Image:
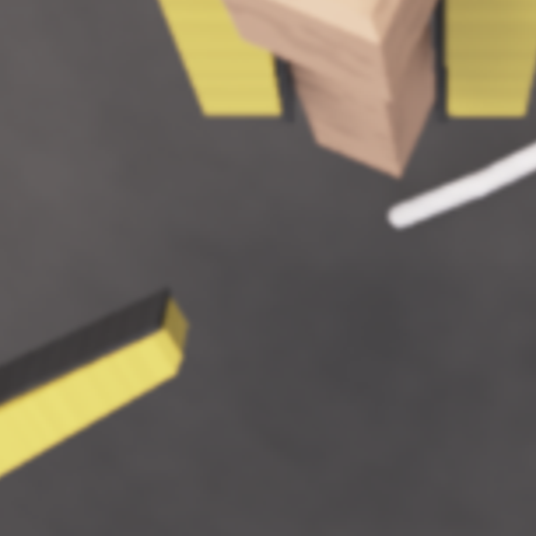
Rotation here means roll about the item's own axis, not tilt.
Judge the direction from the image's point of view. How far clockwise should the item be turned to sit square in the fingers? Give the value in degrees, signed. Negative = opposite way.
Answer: -23
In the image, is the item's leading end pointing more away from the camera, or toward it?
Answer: away
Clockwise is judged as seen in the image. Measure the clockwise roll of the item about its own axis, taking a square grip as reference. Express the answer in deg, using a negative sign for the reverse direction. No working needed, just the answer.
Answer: +23
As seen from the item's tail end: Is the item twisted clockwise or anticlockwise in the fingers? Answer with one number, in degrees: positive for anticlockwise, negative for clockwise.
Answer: -23
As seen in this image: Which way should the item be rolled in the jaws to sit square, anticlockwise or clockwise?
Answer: anticlockwise
